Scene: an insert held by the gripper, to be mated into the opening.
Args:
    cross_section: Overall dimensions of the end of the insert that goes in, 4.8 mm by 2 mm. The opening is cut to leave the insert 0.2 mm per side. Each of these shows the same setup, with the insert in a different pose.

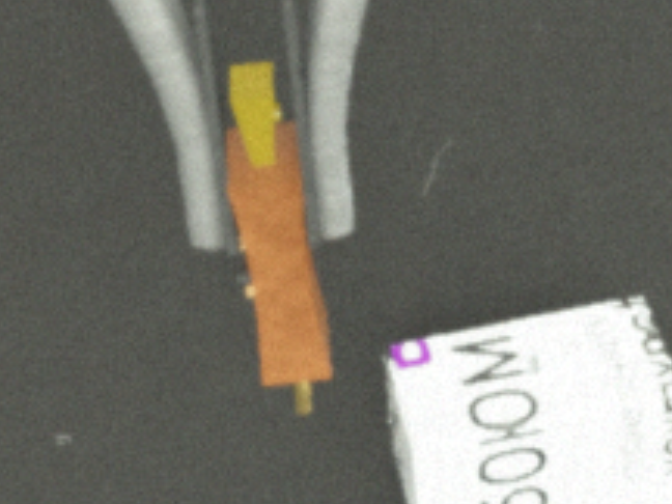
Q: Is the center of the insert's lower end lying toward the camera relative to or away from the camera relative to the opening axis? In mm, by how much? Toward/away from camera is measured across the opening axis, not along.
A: toward, 5 mm
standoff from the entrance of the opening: 1 mm

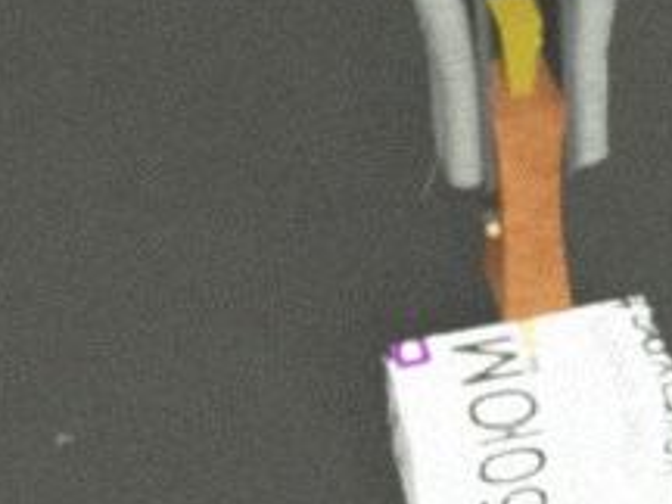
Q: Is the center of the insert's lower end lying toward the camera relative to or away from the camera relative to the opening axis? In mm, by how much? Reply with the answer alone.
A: 0 mm
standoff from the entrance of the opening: 4 mm

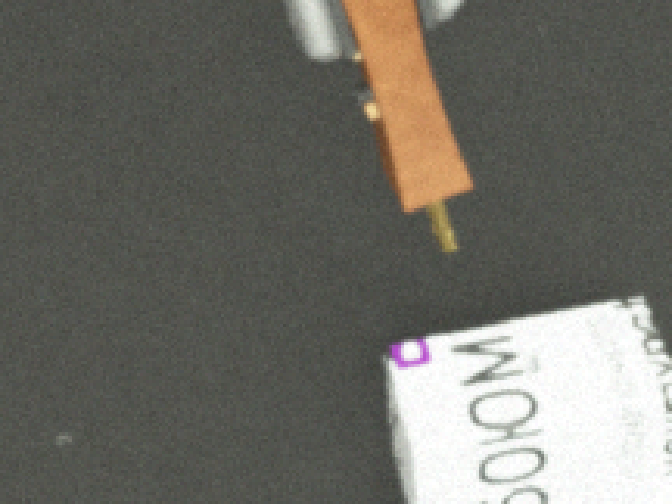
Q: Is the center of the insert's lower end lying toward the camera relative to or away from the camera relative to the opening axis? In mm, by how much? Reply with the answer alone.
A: toward, 1 mm
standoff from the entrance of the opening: 25 mm

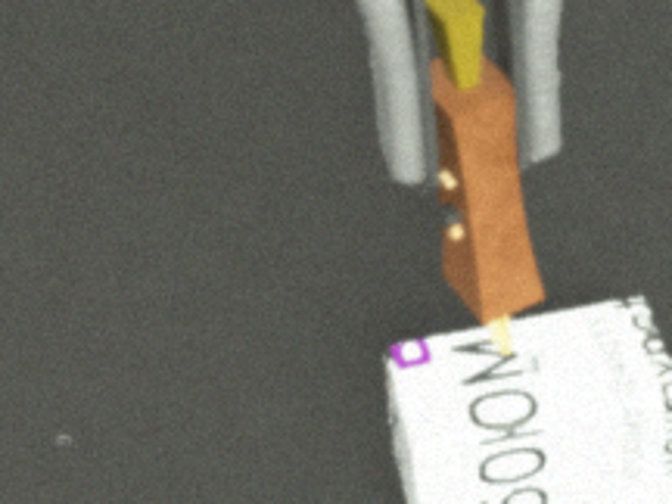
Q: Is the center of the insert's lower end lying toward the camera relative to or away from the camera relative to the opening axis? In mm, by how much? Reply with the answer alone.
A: toward, 2 mm
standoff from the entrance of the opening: 7 mm

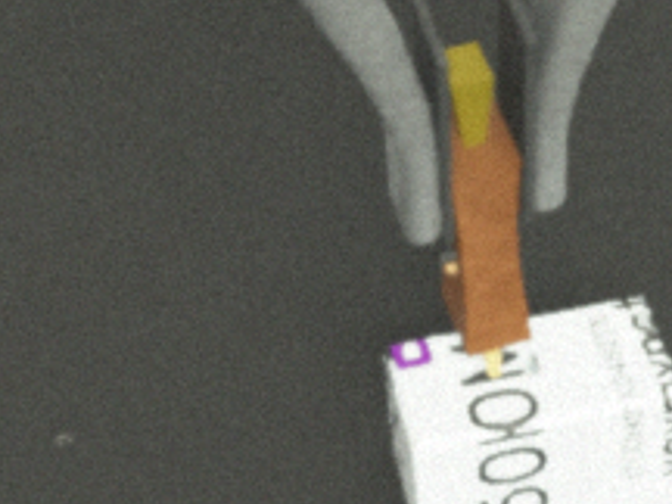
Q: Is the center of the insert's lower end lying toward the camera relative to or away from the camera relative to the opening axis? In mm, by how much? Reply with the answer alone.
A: toward, 3 mm
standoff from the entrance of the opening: 3 mm

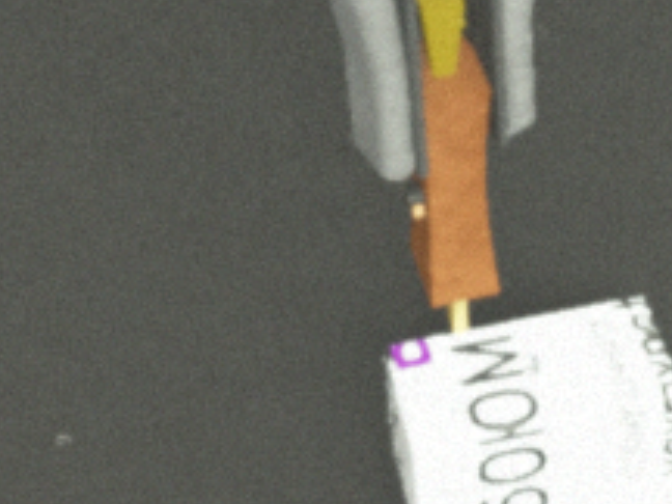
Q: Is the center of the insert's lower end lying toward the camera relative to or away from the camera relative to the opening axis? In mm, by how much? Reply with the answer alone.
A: toward, 2 mm
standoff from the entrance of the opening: 11 mm

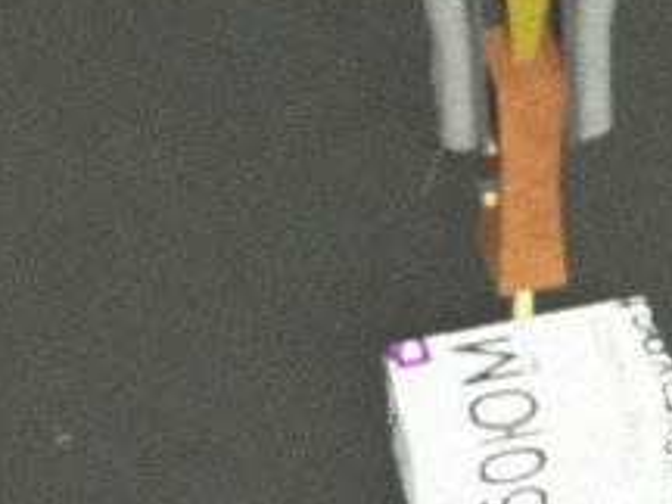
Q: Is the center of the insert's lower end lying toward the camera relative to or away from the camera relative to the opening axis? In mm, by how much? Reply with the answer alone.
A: 0 mm
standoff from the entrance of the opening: 9 mm

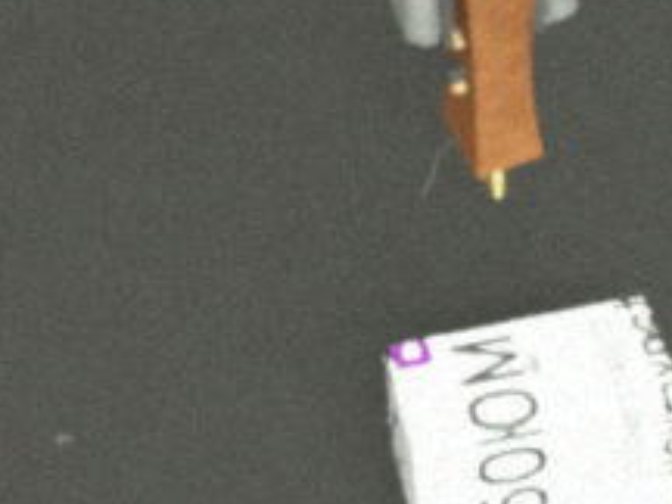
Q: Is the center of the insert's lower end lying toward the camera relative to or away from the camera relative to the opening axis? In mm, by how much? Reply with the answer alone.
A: away, 5 mm
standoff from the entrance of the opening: 30 mm
